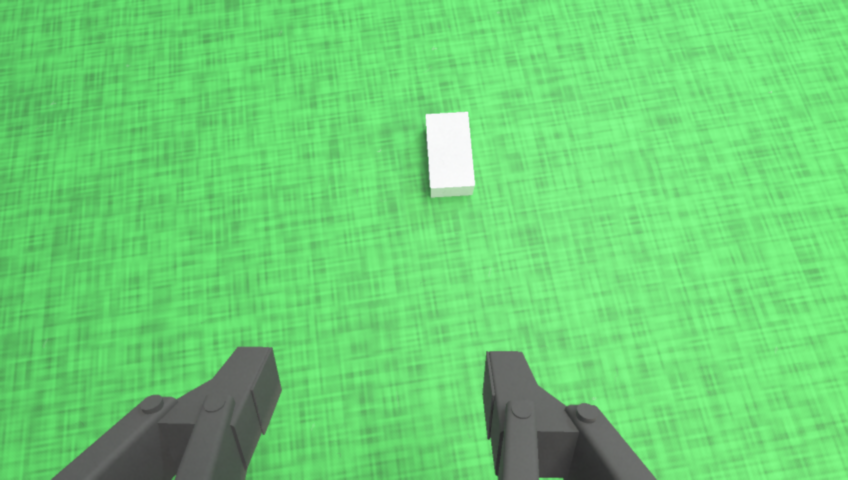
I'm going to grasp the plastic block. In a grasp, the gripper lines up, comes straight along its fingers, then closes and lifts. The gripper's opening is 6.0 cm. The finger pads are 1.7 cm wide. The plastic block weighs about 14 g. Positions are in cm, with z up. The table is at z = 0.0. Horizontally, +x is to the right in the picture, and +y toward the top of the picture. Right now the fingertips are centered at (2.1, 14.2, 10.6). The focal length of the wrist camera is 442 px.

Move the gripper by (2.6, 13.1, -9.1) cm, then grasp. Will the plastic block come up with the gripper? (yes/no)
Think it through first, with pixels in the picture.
Open fingertips: (397, 127) and (503, 128)
Their height above the table: 1.5 cm
Way in: clear.
The fingers overlap it by 0.8 cm from their tips.
Width at the pads: 2.4 cm
Once gripped, the pads press on it about 5° from head-on.
Weight: about 14 g
Center of mass: (449, 154)
The pads can hold that.
Answer: yes

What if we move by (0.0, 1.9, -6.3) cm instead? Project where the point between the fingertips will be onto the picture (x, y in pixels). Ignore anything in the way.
(397, 323)

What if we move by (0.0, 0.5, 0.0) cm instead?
(380, 354)

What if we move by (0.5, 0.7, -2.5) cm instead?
(402, 348)

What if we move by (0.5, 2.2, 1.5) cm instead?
(393, 286)

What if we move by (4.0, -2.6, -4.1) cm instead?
(501, 443)

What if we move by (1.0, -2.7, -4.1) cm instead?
(419, 446)

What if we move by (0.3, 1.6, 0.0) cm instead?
(390, 316)
